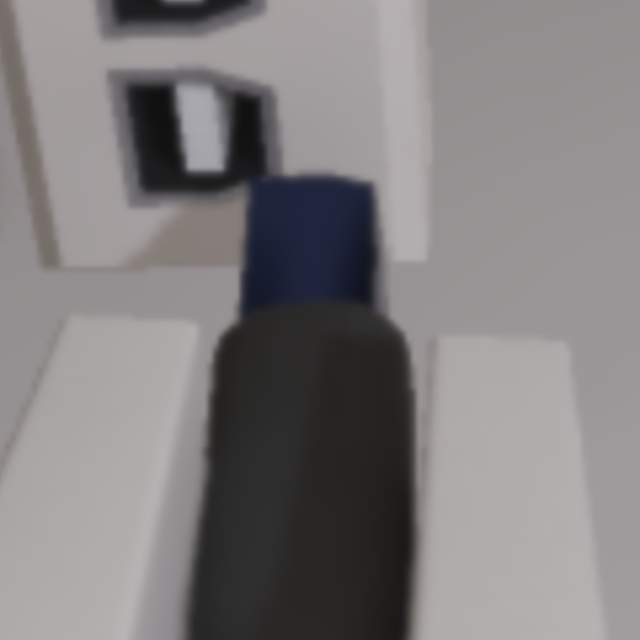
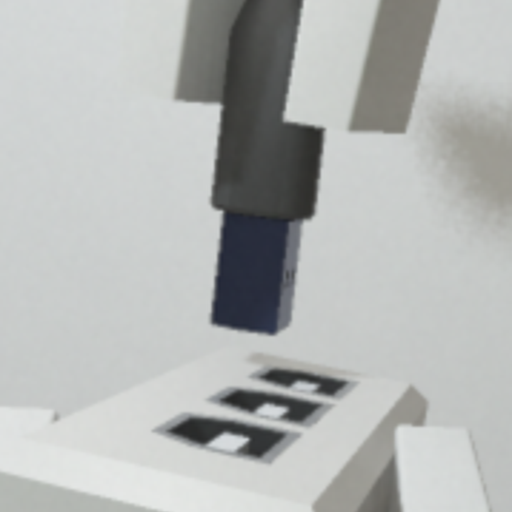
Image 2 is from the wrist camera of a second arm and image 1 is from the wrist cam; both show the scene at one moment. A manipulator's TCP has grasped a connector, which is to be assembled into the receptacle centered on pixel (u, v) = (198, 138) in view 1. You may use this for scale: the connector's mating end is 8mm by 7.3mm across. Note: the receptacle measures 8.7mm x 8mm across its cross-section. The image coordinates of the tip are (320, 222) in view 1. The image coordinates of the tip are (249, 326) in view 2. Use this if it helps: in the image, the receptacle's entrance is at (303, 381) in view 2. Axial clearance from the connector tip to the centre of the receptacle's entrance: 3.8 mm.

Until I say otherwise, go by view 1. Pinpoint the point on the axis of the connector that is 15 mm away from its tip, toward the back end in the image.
(313, 407)
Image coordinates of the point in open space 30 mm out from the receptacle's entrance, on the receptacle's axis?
(126, 530)
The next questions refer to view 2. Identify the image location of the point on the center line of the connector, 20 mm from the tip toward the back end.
(271, 138)
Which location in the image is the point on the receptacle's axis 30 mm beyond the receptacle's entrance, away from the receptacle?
(350, 87)
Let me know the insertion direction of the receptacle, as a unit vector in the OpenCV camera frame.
[-0.16, 0.99, 0.05]
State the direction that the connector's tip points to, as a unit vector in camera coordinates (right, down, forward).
[-0.12, 0.99, 0.04]
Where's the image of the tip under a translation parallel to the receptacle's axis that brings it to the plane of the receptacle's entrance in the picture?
(244, 361)
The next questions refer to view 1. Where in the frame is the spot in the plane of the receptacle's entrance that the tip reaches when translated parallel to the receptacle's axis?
(324, 181)
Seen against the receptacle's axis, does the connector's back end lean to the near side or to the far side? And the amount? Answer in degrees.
near side, 1°
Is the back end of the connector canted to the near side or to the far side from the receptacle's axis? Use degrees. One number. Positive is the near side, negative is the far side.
1
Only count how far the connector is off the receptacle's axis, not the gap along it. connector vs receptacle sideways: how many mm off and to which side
8 mm, right
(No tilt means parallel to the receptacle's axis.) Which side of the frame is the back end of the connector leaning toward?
Right
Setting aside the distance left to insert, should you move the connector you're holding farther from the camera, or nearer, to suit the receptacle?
Nearer
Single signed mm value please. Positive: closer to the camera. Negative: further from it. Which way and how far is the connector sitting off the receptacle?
-2
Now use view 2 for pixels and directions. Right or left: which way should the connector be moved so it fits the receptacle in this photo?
right
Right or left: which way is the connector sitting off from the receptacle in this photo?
left
